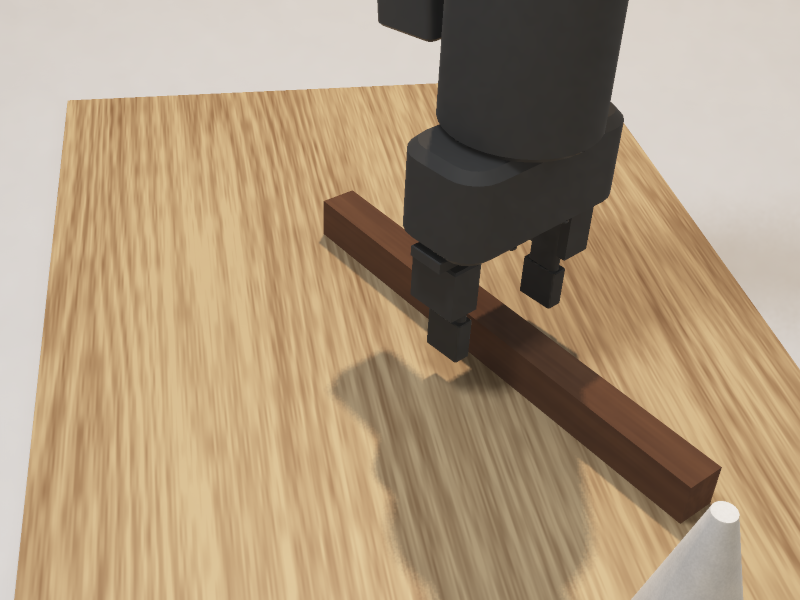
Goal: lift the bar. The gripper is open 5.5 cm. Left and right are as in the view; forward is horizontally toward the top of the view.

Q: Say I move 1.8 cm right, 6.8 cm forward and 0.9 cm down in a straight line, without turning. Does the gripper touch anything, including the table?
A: Yes
